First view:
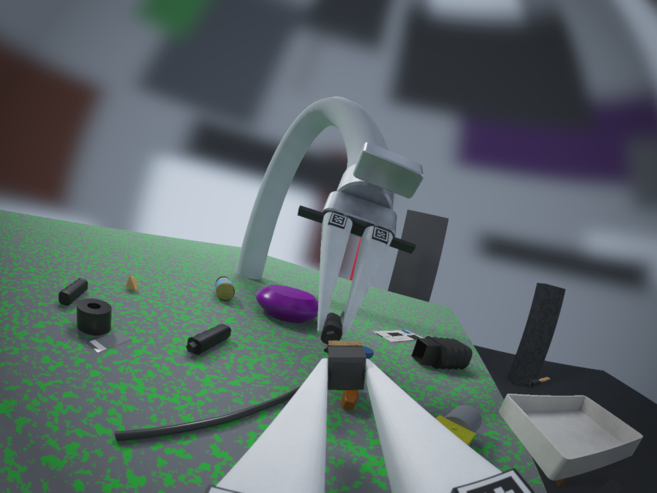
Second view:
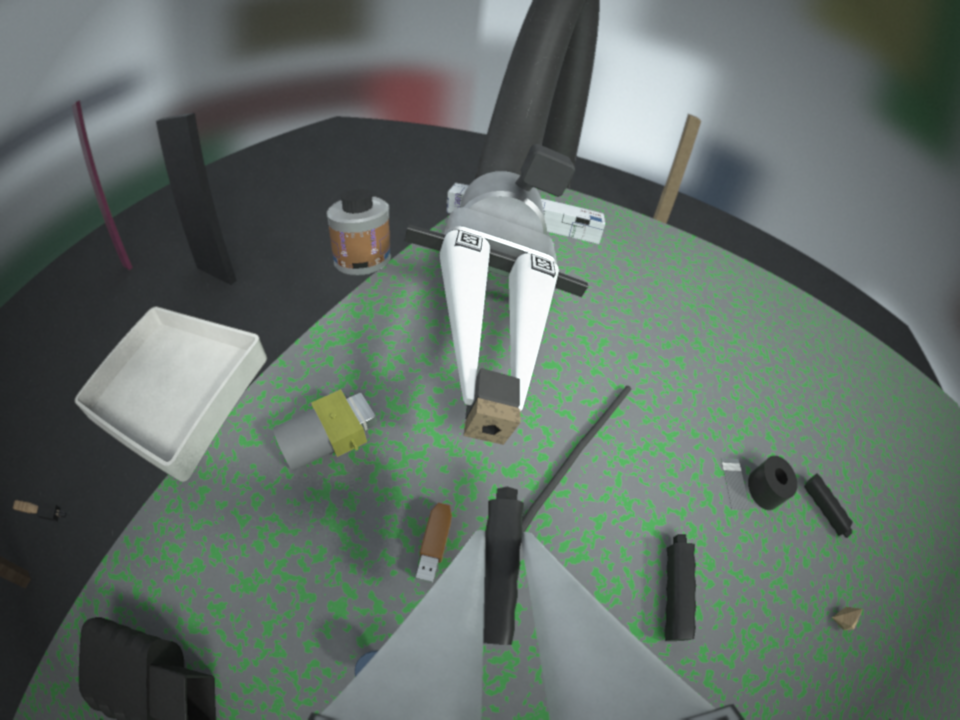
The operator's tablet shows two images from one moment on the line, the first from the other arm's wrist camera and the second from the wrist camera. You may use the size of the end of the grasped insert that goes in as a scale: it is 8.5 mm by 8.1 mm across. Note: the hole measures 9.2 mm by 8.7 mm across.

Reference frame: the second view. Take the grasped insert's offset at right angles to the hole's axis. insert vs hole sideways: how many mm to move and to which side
7.9 mm, left
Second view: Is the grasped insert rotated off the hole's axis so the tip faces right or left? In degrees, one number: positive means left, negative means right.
-2
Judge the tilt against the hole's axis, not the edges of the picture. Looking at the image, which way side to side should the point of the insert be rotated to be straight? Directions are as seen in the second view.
Left
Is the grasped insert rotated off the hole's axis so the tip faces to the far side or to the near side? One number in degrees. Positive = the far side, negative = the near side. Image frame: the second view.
-3
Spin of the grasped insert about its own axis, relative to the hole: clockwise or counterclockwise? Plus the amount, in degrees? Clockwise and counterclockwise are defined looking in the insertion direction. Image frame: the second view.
23° counterclockwise
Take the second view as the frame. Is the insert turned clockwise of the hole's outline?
No.
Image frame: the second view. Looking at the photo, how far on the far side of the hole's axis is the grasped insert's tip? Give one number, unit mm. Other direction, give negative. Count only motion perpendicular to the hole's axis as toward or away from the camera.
1.1
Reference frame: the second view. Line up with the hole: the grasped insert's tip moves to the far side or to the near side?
Near side
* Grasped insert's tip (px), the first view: (331, 338)
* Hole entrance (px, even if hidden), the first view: (344, 355)
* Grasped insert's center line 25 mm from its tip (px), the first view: (331, 329)
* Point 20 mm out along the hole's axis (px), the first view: (342, 344)
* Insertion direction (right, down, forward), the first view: [-0.01, 0.00, -1.00]
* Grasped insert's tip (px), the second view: (507, 489)
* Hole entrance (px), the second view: (491, 429)
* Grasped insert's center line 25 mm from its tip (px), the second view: (502, 550)
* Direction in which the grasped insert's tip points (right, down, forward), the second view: [0.10, -0.77, 0.64]
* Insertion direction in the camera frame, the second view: [0.06, -0.73, 0.68]
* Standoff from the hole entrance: 28.0 mm
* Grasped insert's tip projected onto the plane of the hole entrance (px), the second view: (508, 431)
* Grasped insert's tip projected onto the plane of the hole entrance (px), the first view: (331, 353)
